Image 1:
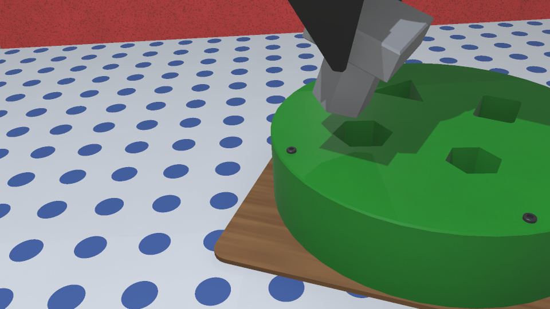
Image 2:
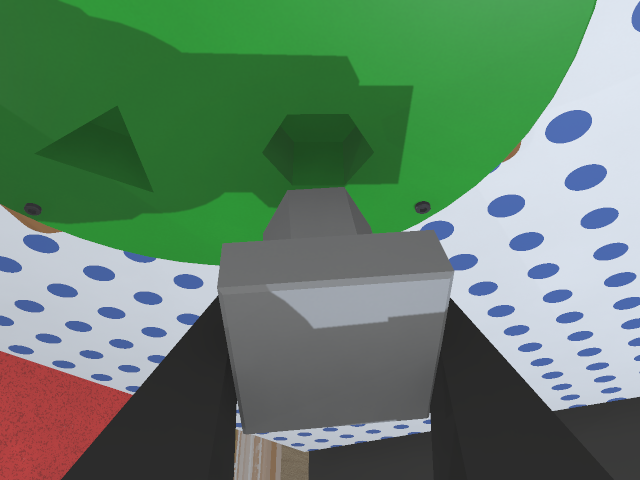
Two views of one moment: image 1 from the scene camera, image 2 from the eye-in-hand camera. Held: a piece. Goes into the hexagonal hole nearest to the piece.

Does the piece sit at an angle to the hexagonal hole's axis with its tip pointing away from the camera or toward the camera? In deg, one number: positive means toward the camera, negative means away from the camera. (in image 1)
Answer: -13
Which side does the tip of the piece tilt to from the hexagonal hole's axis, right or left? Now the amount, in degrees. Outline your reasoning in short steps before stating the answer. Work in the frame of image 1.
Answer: Tip at (340, 98)
50 mm back along its center line: (372, 19)
If it were straight, that would be at (343, 6)
The difference has a component of 29.5 px right
At about 2.08 px/mm, that's 29.5 / 2.08 = 14.2 mm
Its rear end leans asin(14.2 / 50) = 16° that way, so its tip points left
Answer: 16° left
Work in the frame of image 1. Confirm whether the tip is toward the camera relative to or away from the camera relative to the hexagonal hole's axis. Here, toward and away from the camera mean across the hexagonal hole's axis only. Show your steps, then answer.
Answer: Image 1: tip at (340, 98), hexagonal hole at (362, 133)
Image 2: tip at (317, 229), hexagonal hole at (318, 152)
Let g be the gap along the axis, d the offset away from image 1's camera, and s the offset to the right in image 1
s ≈ -13.0 mm
In image 1 it looks 18.7 mm out along the axis: 0.87 g + 0.49 d + 0.01 s = 18.7
In image 2 it looks -0.4 mm across the axis (right is positive): -0.92 d - 0.39 s = -0.4
Solving: g = 18.3 mm, d = 5.9 mm
Answer: Away
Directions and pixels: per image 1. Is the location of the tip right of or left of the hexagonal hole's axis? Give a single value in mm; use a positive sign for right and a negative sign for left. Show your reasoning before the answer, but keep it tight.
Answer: Tip at (340, 98), hexagonal hole at (362, 133)
Gap along the axis ≈ 18.3 mm
Pushed straight in, it lands at (339, 127)
Its miss has a component of 23.1 px left
Scale that way ≈ 1.78 px/mm
Offset = 23.1 / 1.78 = 13.0 mm
Answer: -13.0
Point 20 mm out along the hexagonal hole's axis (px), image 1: (364, 100)
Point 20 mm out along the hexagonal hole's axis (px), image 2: (318, 204)
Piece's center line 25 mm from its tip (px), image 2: (325, 281)
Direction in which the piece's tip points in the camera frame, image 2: [-0.09, -0.58, 0.81]
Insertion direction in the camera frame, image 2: [0.00, -0.83, 0.56]
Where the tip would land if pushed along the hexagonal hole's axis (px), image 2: (317, 184)
